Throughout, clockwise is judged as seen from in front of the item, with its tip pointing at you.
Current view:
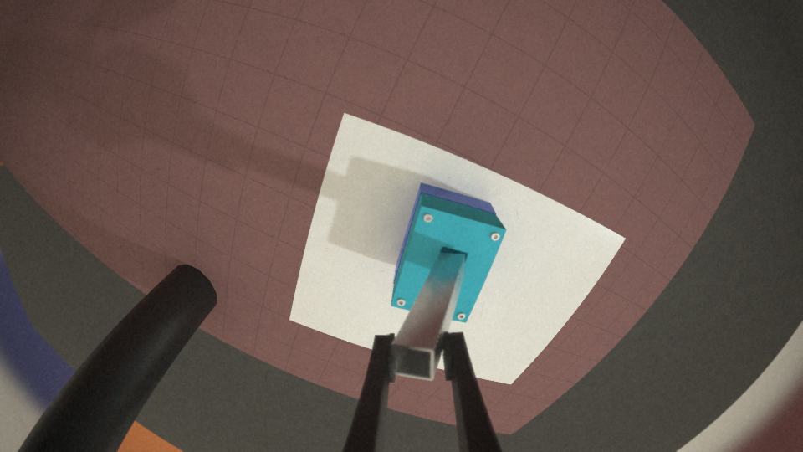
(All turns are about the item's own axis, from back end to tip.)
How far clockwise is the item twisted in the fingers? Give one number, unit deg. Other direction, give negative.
-0.6
